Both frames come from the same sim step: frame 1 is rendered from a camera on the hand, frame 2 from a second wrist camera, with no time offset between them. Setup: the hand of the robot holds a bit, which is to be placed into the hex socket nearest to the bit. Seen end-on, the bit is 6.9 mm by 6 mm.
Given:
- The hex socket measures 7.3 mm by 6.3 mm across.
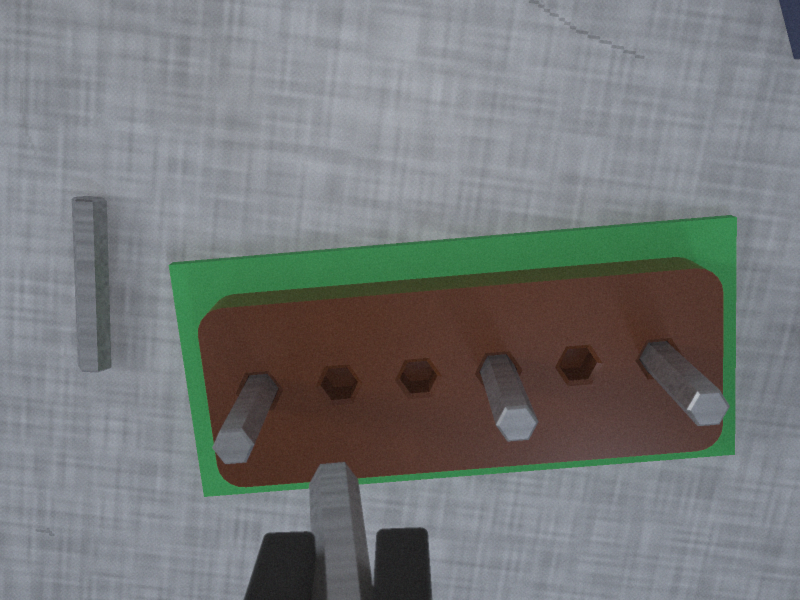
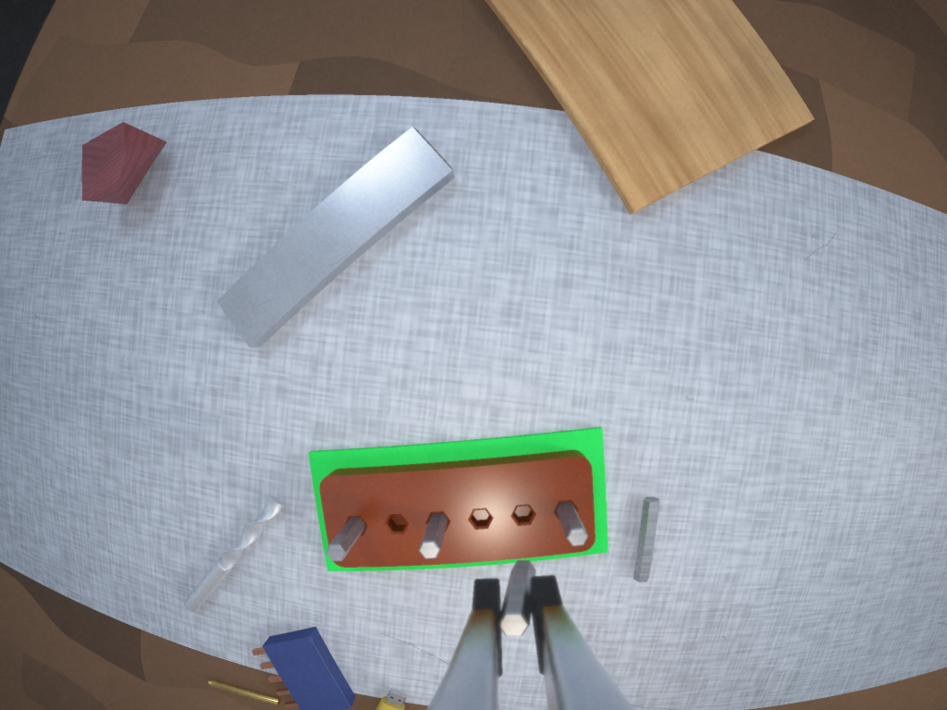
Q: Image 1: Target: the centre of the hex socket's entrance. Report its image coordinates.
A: (338, 385)
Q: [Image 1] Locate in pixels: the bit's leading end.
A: (333, 480)
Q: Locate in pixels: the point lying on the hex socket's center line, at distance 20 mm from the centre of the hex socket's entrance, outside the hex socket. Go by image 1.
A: (330, 423)
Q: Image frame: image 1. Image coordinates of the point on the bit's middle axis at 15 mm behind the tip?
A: (338, 541)
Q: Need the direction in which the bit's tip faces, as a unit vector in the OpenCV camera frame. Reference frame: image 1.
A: [-0.12, -0.31, 0.94]
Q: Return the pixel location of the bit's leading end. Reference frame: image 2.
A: (523, 569)
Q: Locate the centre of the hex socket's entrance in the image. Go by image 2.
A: (523, 515)
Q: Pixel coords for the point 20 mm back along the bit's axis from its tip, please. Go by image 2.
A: (518, 598)
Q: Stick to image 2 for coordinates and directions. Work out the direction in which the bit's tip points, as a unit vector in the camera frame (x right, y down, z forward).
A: [0.15, 0.05, 0.99]
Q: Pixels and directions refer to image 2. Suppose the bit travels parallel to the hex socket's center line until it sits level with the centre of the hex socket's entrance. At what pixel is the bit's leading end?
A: (516, 518)
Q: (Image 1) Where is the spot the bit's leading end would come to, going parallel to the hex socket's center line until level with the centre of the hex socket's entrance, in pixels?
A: (351, 379)
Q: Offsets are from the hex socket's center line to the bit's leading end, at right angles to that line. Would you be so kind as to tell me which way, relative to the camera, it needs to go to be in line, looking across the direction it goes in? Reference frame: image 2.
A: Toward the camera
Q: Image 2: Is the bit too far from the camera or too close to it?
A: Too far from the camera, by 0.7 mm.
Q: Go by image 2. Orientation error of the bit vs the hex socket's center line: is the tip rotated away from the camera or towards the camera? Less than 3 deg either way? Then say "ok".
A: Away
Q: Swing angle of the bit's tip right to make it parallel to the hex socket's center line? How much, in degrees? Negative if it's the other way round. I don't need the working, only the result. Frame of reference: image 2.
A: -6
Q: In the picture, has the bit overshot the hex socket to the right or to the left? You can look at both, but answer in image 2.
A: It has overshot to the left.
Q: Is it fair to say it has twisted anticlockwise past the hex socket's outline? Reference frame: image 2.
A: No
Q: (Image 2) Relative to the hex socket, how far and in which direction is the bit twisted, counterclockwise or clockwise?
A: It's twisted 3° clockwise.
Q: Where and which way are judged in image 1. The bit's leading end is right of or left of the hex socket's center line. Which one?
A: Right
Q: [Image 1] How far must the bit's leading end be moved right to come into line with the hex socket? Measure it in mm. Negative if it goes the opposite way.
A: -2.1
